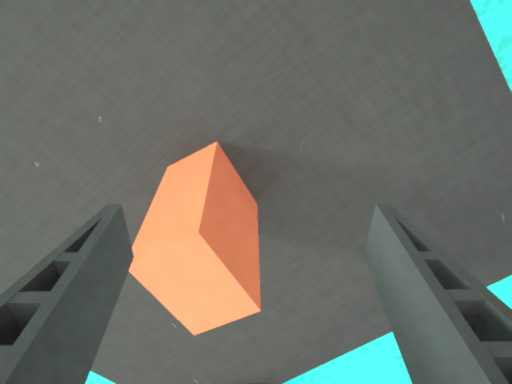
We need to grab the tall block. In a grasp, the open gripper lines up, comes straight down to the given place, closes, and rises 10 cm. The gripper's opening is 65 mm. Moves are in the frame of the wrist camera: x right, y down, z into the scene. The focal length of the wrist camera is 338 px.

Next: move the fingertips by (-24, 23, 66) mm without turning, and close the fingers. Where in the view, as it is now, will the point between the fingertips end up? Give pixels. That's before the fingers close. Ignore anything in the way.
(201, 264)

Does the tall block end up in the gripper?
Yes
